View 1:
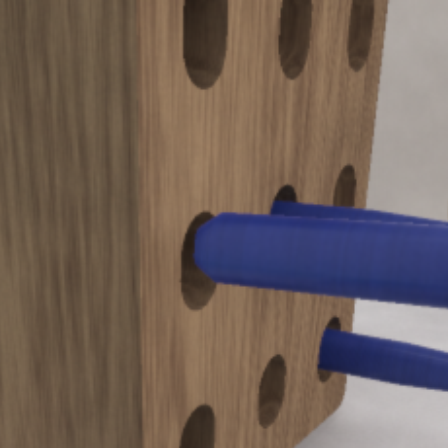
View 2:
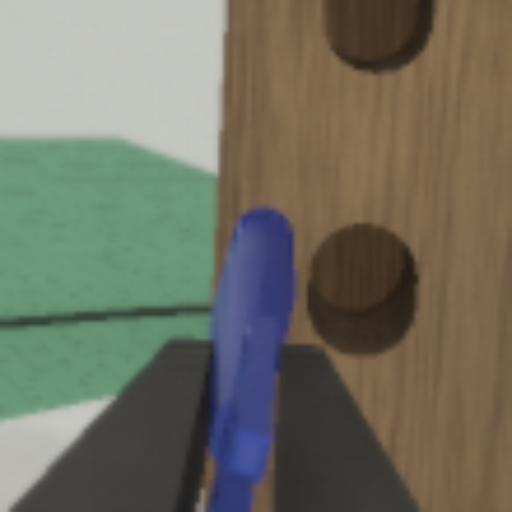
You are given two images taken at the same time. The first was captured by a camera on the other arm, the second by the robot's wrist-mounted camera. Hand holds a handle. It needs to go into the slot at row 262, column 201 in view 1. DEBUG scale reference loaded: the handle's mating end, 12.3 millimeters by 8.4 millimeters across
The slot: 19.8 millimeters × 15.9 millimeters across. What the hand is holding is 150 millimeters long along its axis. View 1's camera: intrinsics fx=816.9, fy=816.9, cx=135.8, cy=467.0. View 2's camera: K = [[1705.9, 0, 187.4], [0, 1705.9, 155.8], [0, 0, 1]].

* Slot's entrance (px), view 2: [362, 290]
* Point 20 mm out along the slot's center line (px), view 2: [367, 318]
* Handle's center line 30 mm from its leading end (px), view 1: [363, 260]
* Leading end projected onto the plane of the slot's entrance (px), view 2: [261, 237]
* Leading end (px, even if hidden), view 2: [260, 246]
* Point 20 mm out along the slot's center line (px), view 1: [292, 275]

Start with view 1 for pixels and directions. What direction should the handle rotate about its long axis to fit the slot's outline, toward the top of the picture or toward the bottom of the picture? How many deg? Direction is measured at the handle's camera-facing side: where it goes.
Down, 10°

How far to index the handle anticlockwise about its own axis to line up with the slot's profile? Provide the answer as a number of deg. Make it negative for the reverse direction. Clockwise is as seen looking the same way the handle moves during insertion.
10
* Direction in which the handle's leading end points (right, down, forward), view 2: [0.06, -0.07, 1.00]
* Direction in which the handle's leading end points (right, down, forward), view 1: [-0.83, -0.22, 0.52]
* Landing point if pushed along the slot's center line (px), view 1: [160, 241]

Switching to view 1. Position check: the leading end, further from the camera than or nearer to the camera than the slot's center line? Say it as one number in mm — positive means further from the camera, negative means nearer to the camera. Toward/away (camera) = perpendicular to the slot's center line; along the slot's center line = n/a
-16

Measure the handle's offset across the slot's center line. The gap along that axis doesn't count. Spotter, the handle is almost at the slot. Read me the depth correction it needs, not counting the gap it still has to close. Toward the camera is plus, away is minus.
-16 mm

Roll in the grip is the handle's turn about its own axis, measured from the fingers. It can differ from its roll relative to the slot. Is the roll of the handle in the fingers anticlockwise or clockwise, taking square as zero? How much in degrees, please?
Clockwise, 10°
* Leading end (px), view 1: [201, 246]

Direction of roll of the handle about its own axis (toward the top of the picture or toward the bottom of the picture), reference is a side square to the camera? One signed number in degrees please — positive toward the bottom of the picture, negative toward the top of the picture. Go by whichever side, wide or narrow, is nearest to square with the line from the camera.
4
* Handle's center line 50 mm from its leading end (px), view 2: [253, 303]

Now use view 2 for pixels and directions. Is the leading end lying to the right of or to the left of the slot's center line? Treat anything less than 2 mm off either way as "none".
Left
